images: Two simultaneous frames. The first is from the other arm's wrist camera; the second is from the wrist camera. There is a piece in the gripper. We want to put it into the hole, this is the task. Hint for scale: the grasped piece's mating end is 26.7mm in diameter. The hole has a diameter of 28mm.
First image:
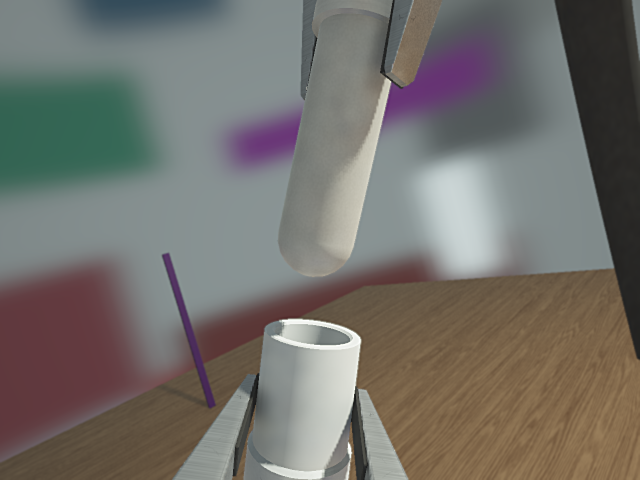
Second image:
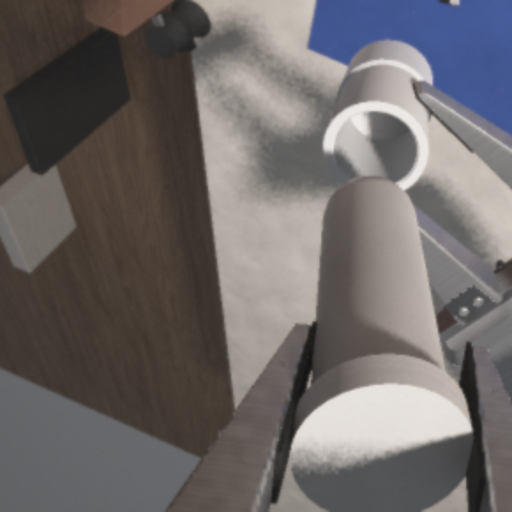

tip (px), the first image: (308, 274)
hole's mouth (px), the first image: (312, 332)
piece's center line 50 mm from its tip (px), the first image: (338, 132)
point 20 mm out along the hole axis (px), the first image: (319, 278)
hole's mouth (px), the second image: (375, 151)
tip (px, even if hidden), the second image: (368, 199)
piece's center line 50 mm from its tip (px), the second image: (374, 308)
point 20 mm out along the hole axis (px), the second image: (369, 179)
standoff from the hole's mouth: 21.4 mm
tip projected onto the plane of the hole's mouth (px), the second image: (374, 167)
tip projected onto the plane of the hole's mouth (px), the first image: (301, 334)
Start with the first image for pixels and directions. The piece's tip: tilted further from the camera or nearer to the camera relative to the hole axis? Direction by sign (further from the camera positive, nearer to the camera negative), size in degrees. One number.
5
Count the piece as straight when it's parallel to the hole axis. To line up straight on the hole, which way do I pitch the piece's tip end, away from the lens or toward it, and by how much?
Toward the lens, 5°
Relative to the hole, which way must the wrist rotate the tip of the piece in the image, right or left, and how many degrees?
Right, 6 degrees
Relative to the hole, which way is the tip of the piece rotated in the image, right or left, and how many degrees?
Left, 6 degrees
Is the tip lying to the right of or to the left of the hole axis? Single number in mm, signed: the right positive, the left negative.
-4.1
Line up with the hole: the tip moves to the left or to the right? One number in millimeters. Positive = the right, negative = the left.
4.1
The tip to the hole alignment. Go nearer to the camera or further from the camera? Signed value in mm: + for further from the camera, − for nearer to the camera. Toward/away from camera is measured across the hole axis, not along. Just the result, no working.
4.4
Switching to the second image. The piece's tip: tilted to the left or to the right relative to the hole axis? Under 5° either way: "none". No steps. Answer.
left
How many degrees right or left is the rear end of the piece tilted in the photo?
7° right.
